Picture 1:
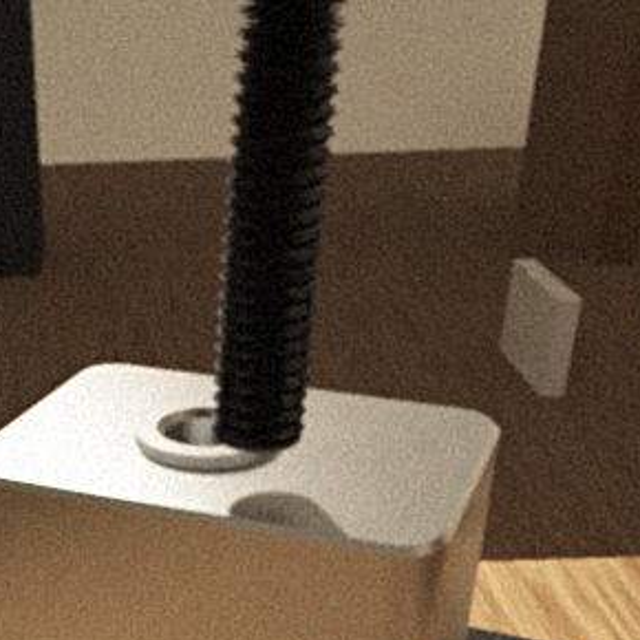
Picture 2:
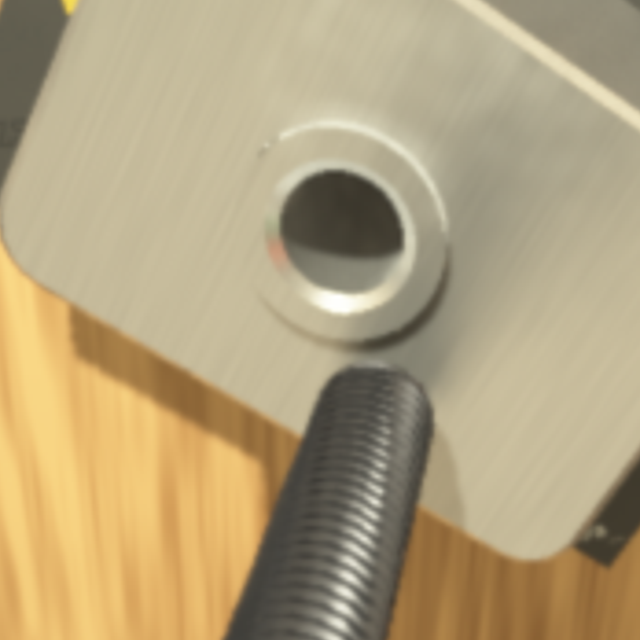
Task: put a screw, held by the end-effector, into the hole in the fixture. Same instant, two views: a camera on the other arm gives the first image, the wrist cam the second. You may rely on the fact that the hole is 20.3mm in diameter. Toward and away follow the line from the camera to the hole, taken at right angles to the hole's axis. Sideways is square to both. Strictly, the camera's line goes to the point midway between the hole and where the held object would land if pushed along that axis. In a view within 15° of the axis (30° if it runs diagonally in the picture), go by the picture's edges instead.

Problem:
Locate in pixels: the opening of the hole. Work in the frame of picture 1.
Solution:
[206, 426]
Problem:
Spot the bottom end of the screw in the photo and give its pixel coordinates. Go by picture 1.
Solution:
[256, 436]
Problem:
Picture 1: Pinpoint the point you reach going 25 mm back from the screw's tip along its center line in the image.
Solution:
[265, 320]
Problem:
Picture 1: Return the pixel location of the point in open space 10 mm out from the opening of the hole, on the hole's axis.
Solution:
[207, 385]
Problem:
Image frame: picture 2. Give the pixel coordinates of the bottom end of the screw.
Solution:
[376, 414]
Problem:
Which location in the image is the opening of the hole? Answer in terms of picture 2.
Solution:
[339, 237]
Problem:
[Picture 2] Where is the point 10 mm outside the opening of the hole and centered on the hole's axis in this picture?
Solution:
[327, 258]
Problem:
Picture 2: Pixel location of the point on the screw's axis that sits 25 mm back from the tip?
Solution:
[356, 481]
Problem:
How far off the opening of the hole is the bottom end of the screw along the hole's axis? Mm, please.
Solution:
7.9 mm
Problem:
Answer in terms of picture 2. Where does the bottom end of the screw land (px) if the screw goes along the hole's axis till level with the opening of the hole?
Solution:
[384, 394]
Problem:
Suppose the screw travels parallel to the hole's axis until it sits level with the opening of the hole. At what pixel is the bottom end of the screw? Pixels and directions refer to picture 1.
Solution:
[254, 470]
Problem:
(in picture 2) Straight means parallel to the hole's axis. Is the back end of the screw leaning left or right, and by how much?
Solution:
Right, 2.0°
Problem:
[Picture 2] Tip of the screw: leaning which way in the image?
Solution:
Left
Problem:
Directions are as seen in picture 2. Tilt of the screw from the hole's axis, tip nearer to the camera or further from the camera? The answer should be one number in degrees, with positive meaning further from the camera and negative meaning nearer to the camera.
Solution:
1.3
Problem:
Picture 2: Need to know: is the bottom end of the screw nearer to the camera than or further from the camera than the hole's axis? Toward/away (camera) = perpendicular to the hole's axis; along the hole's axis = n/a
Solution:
further
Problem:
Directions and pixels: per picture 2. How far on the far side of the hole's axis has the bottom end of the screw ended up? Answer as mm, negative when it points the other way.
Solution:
20.7
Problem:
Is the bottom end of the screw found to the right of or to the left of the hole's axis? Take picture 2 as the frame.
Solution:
right
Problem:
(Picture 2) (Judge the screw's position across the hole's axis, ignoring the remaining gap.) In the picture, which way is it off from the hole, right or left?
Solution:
right
